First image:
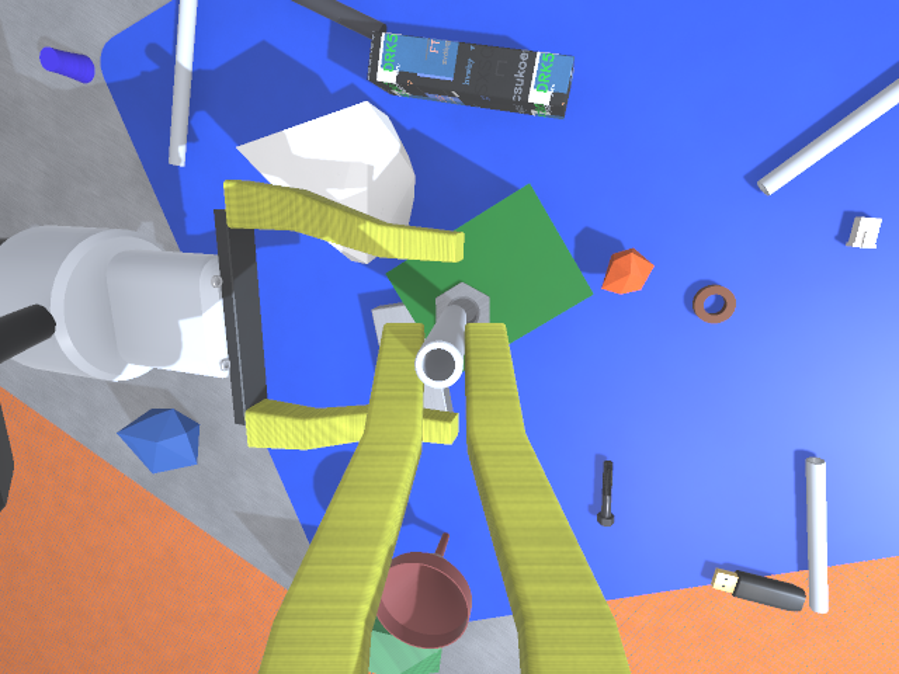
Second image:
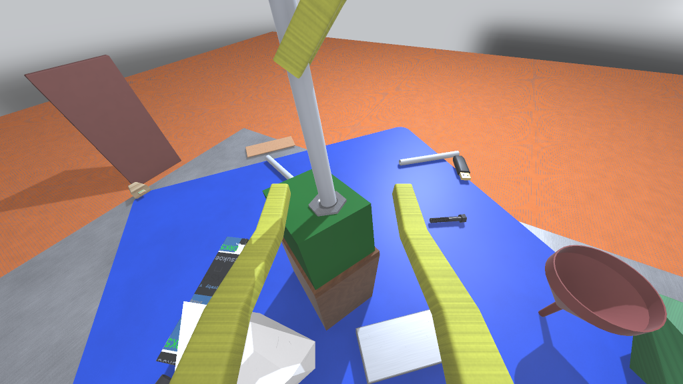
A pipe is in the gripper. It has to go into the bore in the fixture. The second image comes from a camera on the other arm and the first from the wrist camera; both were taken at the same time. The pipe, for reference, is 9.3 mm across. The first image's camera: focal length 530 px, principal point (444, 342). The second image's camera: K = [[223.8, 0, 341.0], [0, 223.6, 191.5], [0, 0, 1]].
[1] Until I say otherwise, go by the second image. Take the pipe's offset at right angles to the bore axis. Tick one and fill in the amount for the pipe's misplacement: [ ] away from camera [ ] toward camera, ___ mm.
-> Toward camera, 3.4 mm

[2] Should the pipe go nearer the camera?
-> No

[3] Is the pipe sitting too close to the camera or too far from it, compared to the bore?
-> Too close

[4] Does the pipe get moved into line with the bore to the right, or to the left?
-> left

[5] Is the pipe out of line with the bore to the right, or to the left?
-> right

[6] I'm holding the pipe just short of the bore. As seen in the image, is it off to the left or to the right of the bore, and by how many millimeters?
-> To the right, 0.9 mm
